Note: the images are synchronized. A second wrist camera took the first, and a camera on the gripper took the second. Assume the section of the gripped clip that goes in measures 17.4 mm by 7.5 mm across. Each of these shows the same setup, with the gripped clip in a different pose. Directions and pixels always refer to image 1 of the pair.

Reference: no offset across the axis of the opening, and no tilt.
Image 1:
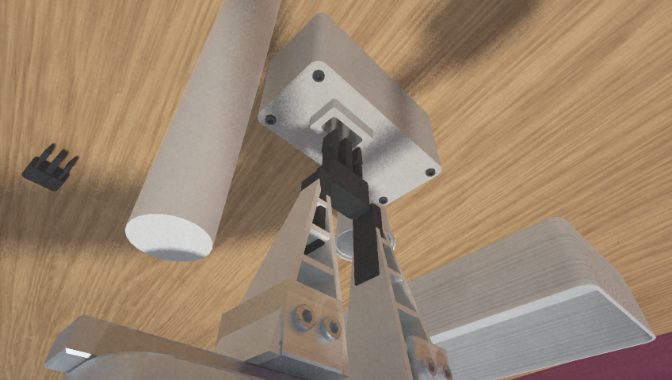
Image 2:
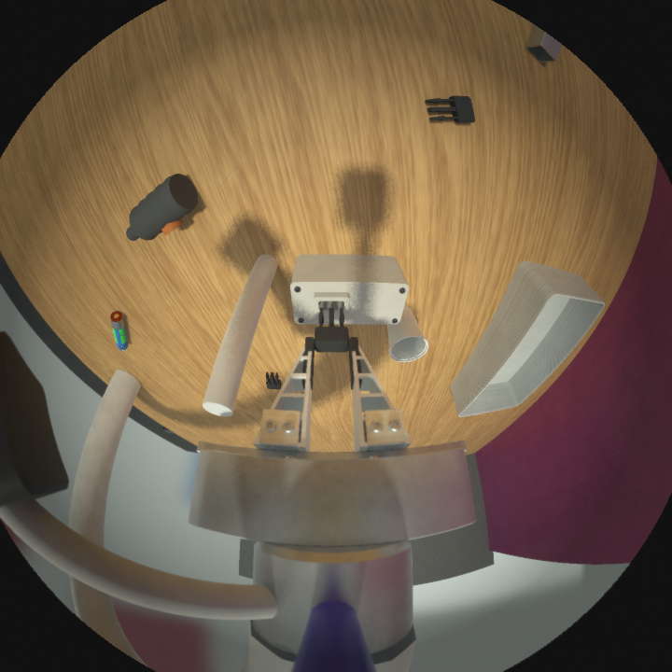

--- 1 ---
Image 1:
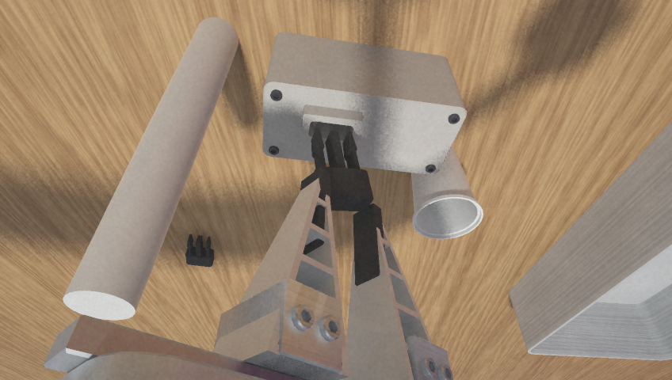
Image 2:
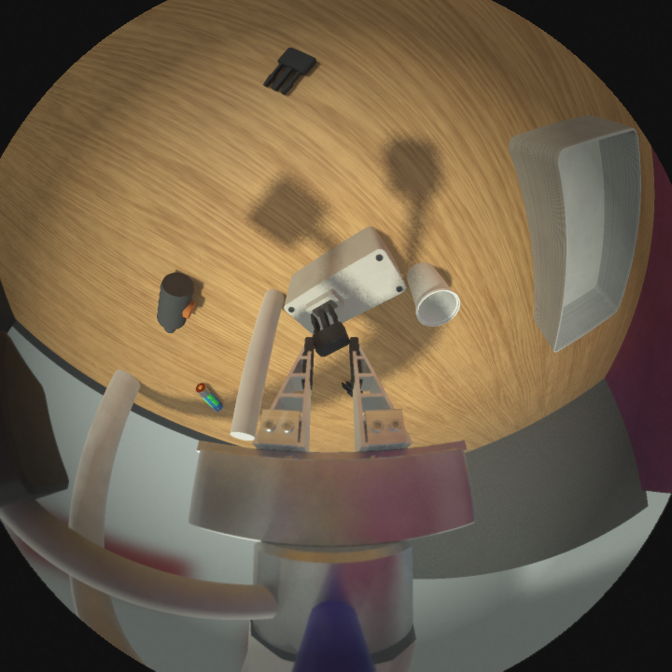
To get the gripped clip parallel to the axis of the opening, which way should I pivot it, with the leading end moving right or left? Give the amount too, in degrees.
9.3 degrees right

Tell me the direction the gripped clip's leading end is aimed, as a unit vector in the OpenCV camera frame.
[-0.16, -0.83, 0.54]
